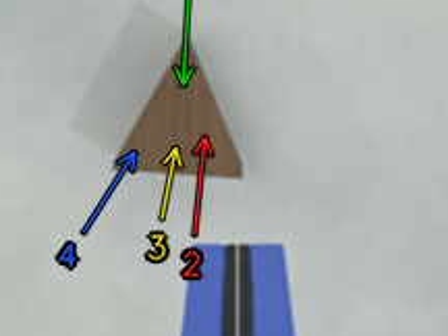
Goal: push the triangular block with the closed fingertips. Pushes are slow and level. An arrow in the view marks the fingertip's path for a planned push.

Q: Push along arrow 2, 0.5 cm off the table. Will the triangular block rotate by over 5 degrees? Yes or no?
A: Yes
